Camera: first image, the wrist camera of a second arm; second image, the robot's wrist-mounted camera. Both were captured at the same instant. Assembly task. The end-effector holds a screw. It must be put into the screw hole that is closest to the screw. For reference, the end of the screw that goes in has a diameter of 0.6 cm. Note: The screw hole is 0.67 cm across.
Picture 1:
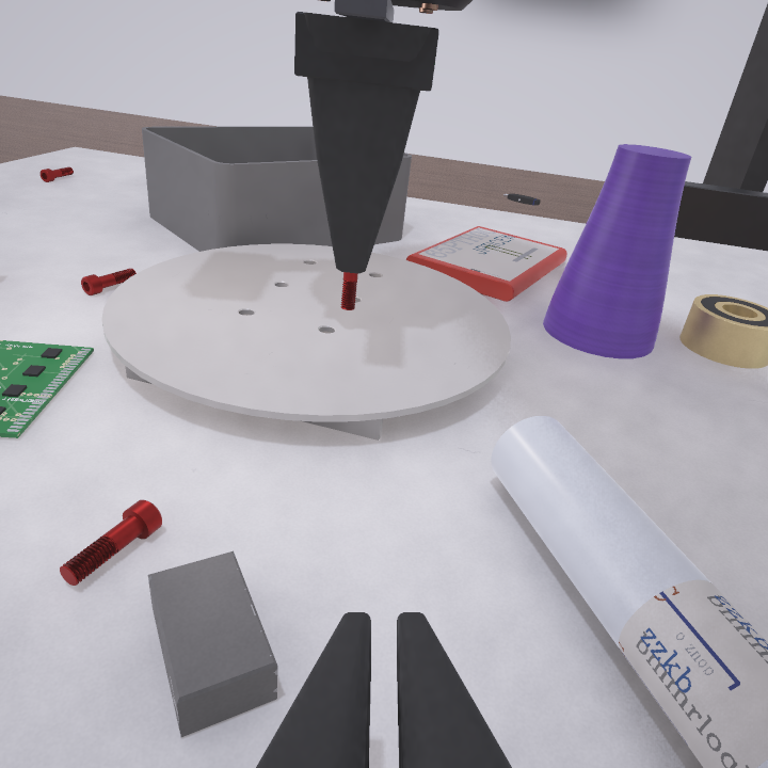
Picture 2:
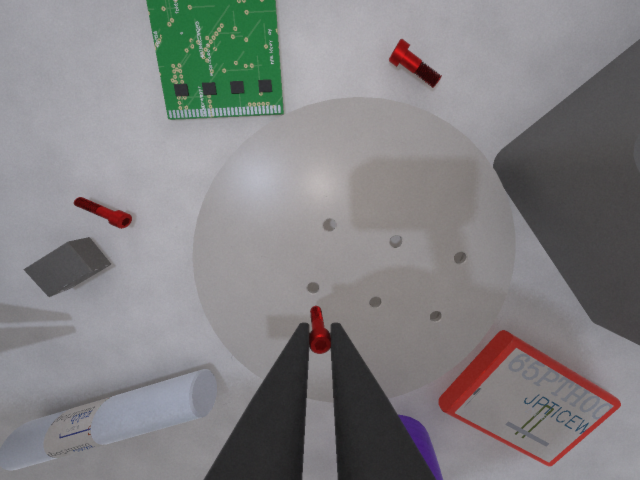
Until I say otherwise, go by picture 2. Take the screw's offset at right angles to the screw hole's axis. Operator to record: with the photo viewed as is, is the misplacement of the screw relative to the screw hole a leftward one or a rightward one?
Rightward
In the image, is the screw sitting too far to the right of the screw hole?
Yes
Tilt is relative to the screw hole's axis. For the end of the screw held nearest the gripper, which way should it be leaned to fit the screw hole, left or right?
left
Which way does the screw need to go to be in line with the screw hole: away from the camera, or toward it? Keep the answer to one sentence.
It needs to go toward the camera.
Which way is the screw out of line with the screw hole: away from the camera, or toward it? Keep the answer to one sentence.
It is out of line away from the camera.
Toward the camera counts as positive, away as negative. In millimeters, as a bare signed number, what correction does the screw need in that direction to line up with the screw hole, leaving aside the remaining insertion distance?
7.8
